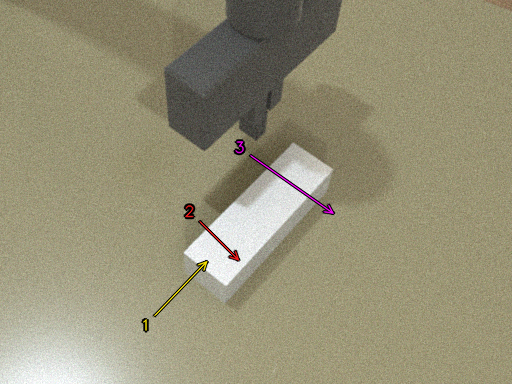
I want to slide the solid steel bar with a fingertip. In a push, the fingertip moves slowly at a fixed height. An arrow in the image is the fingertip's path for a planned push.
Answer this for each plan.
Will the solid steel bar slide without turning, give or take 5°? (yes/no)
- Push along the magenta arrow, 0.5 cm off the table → no
